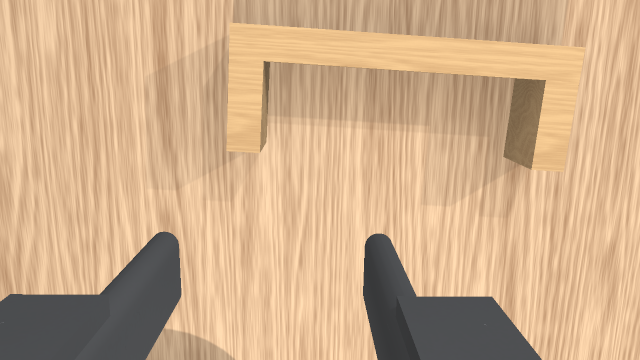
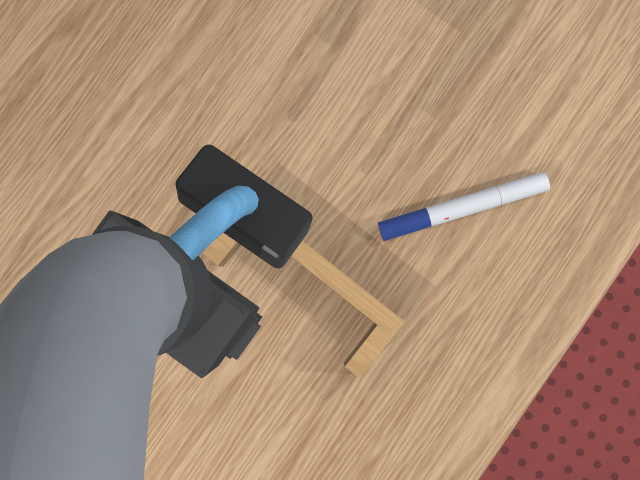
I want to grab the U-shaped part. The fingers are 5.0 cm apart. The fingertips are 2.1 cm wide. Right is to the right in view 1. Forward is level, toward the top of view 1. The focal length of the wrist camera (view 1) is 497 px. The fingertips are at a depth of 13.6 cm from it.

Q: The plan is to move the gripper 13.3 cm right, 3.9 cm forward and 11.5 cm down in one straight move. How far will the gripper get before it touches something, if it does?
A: About 17.8 cm
